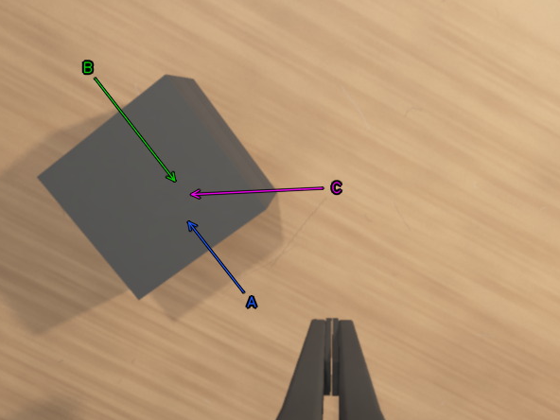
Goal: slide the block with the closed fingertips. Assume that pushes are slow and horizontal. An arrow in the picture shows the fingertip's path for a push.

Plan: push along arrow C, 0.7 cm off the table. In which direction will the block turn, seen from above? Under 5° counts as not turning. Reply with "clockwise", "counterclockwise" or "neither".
clockwise
